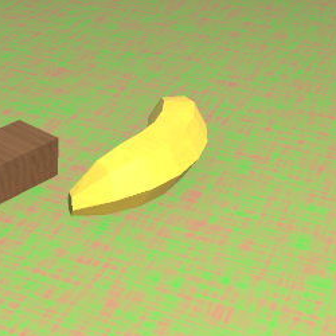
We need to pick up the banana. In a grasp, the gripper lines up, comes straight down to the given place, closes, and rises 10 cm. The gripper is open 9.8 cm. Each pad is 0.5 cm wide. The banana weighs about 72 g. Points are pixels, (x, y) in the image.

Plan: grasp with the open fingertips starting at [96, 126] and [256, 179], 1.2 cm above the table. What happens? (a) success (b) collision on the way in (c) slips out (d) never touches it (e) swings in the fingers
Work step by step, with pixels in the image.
Way in: clear.
The fingers overlap it by 1.8 cm from their tips.
Width at the pads: 3.5 cm
Once gripped, the pads press on it about 15° from head-on.
Weight: about 72 g
Center of mass: [156, 149], 0.8 cm horizontally from the middle of where it's gripped
The pads can hold that.
Answer: a
